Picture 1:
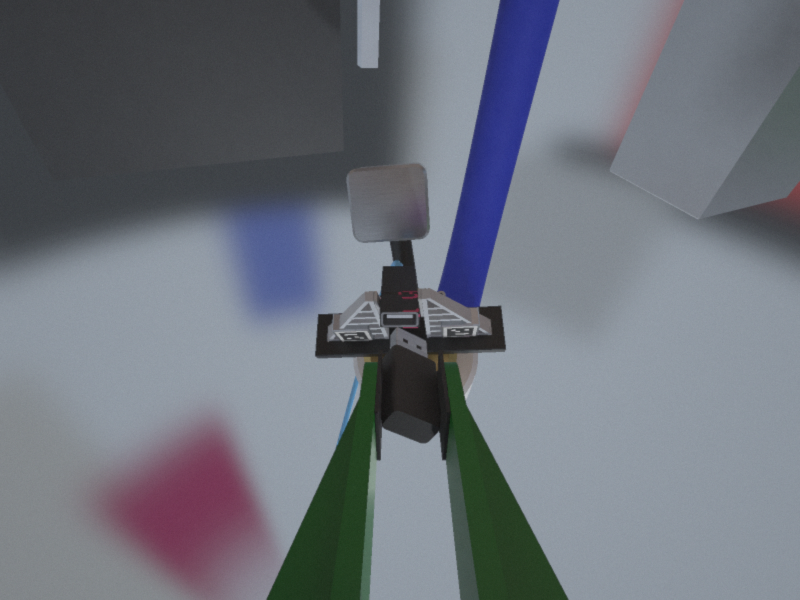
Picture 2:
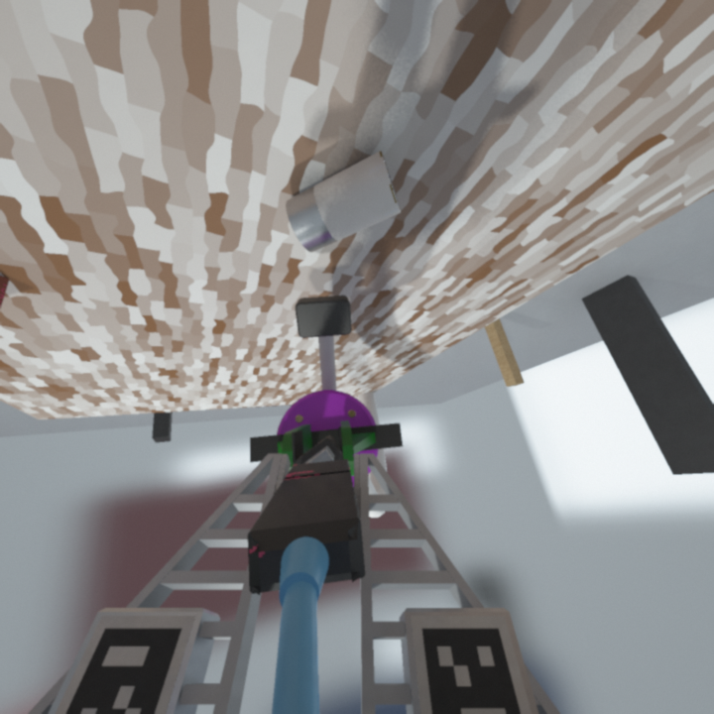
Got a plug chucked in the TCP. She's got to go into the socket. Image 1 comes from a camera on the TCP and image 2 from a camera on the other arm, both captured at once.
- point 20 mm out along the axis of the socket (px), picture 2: (324, 460)
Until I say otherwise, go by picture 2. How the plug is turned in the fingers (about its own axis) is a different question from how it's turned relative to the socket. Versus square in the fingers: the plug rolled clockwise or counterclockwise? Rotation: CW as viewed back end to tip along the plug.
clockwise
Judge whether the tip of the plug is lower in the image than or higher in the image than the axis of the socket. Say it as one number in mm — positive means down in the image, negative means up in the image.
0.2
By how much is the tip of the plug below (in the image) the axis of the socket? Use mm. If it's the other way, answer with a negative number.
0.2
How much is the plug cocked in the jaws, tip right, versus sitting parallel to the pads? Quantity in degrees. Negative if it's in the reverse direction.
0
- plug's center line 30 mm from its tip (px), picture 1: (410, 404)
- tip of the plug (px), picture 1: (408, 338)
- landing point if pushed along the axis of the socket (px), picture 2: (310, 477)
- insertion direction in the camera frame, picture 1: [-0.01, -0.49, 0.87]
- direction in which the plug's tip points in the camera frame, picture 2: [0.05, -0.21, -0.98]
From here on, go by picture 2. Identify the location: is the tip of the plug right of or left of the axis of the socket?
left
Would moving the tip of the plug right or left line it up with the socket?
right
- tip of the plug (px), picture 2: (314, 466)
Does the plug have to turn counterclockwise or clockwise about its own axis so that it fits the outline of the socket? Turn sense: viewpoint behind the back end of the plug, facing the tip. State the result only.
counterclockwise
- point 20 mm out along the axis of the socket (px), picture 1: (400, 351)
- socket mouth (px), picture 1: (399, 319)
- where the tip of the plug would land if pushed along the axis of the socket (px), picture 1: (407, 319)
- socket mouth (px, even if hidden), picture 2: (321, 476)
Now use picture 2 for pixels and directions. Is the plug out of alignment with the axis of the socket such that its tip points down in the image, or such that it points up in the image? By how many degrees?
up, 4 deg
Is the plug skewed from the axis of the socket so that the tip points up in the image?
yes
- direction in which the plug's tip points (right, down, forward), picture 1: [0.00, -0.55, 0.84]
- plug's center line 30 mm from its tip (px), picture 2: (320, 455)
